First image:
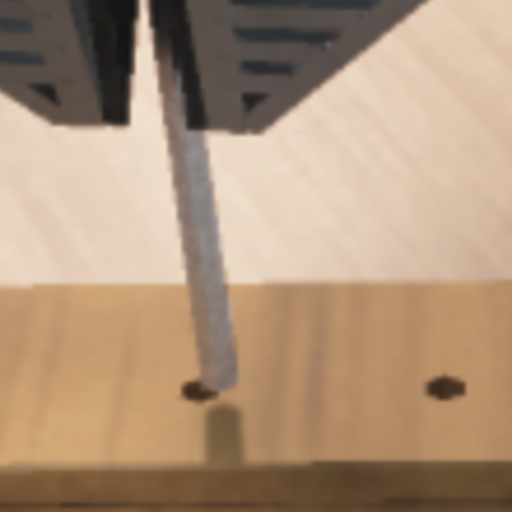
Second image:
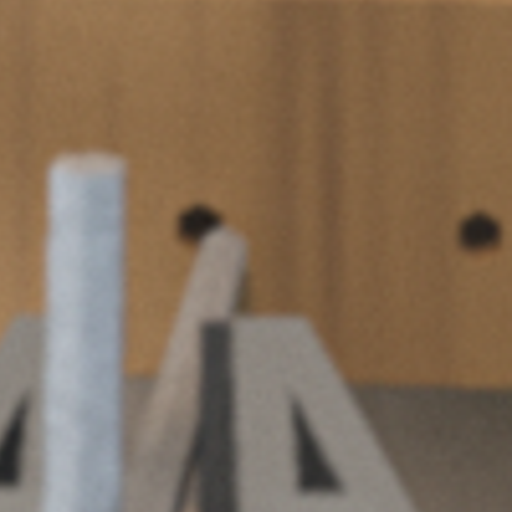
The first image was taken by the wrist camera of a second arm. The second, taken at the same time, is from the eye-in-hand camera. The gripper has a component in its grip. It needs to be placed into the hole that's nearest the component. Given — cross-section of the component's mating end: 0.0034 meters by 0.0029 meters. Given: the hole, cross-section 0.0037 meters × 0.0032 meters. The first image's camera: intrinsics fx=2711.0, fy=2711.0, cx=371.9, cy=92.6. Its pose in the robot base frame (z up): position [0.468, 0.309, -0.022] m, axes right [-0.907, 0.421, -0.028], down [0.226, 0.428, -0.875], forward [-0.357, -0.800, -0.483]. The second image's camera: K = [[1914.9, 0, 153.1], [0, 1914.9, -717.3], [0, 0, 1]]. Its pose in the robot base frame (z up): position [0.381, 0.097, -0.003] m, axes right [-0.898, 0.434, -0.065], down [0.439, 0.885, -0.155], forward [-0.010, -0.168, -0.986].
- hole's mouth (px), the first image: (200, 390)
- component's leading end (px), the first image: (221, 383)
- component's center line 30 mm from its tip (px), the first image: (174, 55)
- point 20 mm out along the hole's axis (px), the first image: (185, 180)
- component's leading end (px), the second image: (224, 250)
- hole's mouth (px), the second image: (199, 228)
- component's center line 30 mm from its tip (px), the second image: (174, 421)
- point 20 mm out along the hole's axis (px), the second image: (186, 335)
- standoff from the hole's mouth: 1 mm
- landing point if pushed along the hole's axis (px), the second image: (225, 243)
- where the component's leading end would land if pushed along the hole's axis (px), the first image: (222, 397)
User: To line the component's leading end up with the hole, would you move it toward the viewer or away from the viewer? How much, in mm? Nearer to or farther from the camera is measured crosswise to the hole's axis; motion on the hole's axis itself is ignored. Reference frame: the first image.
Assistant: away, 1 mm
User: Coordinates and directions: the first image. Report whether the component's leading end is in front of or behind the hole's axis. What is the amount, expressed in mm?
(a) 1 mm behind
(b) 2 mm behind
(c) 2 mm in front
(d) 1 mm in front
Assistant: d
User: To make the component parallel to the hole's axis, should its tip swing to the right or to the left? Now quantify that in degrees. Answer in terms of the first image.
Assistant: left, 4 deg
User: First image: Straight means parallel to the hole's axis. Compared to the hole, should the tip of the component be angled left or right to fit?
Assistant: Left.
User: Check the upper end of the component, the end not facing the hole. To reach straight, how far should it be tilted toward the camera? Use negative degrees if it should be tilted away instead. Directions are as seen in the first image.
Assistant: 2°
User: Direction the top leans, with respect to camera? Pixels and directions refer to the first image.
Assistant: Away from the camera.
